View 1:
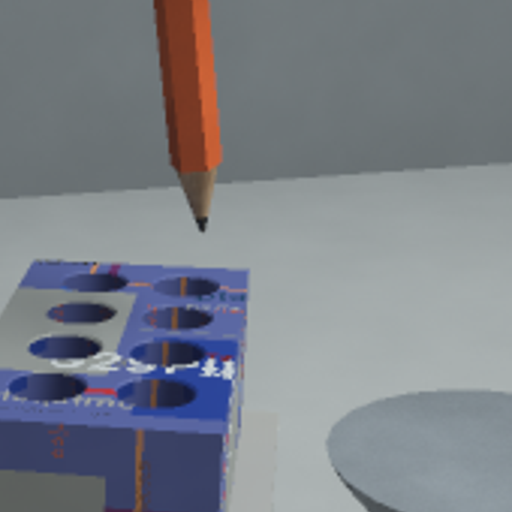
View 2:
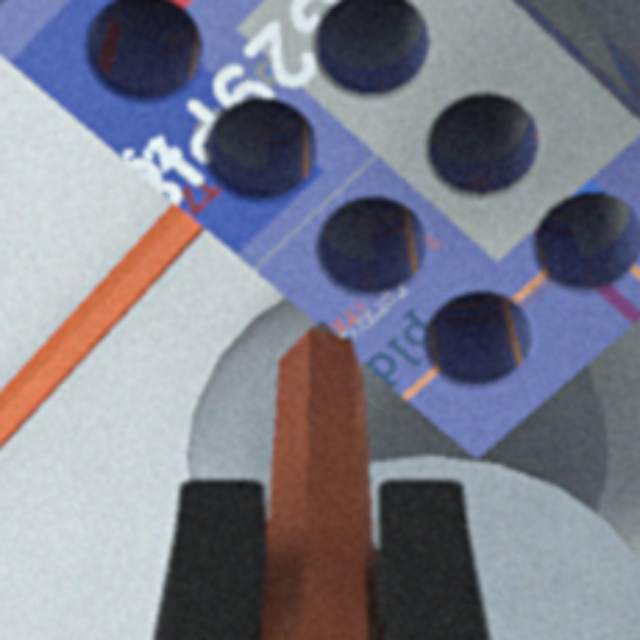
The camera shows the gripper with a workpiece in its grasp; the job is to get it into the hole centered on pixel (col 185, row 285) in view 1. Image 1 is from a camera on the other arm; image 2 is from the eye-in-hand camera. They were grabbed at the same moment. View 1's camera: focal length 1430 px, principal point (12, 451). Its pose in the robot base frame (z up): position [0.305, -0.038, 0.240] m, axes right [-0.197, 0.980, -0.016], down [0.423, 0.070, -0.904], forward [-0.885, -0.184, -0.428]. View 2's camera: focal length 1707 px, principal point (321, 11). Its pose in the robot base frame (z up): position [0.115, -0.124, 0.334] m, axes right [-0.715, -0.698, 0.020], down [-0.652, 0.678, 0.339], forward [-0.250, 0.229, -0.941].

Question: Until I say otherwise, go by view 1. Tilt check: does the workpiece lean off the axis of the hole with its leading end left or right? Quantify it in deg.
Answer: right, 7°
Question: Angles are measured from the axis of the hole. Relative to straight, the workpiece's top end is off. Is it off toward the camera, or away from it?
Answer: toward
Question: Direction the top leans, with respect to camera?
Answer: Toward the camera.
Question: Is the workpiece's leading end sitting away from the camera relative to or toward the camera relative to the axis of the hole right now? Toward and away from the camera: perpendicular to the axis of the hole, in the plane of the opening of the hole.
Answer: toward
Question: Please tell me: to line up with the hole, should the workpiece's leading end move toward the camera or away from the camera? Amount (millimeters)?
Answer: away, 24 mm
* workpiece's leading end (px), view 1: (202, 231)
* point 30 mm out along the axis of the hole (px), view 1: (190, 142)
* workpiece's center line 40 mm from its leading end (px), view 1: (182, 19)
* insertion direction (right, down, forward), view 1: [0.02, 0.90, 0.43]
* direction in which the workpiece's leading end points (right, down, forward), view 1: [0.16, 0.84, 0.52]
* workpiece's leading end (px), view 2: (321, 325)
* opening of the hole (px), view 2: (479, 339)
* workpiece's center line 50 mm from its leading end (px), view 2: (321, 526)
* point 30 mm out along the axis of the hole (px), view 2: (508, 480)
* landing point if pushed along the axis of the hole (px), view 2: (318, 247)
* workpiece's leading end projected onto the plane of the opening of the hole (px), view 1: (198, 326)
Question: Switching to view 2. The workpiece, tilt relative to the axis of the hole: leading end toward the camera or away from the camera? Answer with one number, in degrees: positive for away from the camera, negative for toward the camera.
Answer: +11
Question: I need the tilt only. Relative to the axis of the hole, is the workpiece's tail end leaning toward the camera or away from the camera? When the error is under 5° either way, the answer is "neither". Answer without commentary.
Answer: toward
